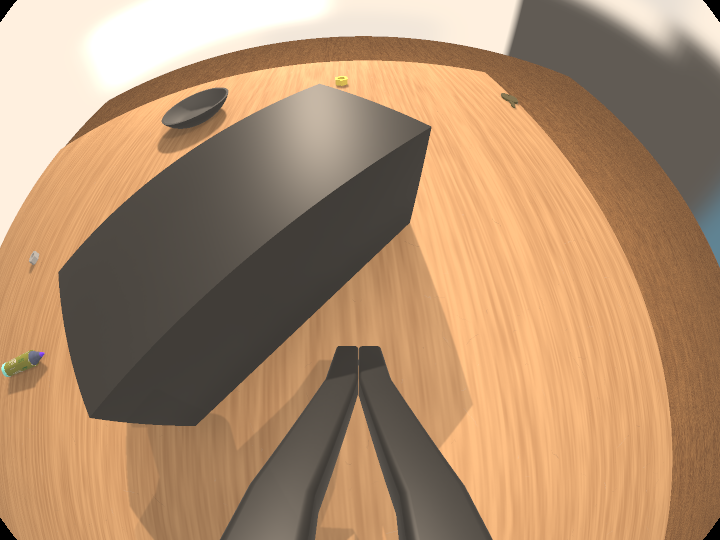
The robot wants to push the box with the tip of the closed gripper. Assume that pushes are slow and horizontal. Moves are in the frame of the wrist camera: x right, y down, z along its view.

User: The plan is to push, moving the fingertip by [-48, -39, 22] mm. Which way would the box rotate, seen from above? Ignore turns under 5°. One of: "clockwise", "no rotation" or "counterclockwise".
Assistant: no rotation

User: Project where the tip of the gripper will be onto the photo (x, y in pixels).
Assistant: [268, 268]

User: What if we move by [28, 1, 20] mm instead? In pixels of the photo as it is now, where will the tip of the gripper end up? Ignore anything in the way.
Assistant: [411, 343]

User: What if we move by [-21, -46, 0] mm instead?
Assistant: [311, 253]

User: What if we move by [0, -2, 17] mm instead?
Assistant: [358, 341]
